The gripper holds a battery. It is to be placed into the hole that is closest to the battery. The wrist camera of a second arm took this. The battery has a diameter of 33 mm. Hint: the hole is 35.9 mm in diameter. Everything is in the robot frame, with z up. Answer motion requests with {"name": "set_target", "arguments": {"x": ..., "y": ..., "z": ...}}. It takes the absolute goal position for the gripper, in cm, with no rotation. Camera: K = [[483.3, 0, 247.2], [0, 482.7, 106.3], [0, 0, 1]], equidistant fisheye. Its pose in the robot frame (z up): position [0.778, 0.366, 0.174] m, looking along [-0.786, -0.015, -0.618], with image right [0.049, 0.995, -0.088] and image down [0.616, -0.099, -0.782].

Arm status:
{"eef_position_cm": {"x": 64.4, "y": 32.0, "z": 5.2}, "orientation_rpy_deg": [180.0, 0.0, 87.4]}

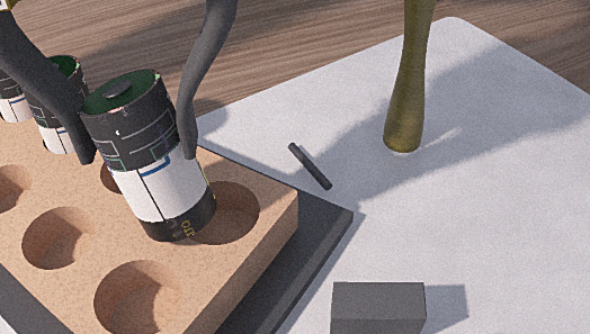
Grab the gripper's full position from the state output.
{"x": 64.4, "y": 32.0, "z": 5.2}
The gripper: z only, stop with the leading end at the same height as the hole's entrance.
{"name": "set_target", "arguments": {"x": 64.4, "y": 32.0, "z": 4.8}}
